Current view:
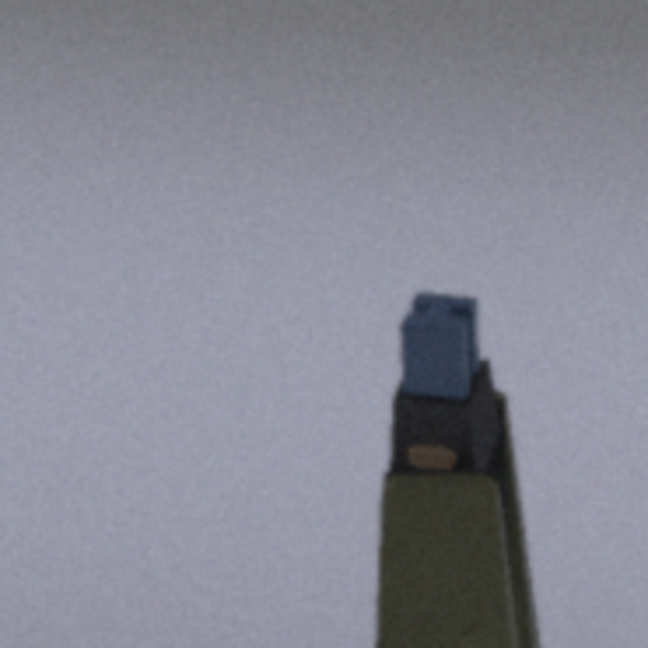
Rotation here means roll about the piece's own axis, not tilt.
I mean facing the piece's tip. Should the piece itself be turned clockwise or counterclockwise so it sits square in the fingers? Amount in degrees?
counterclockwise, 11°
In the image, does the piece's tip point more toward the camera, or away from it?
toward
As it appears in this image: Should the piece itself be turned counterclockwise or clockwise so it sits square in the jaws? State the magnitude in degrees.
counterclockwise, 11°
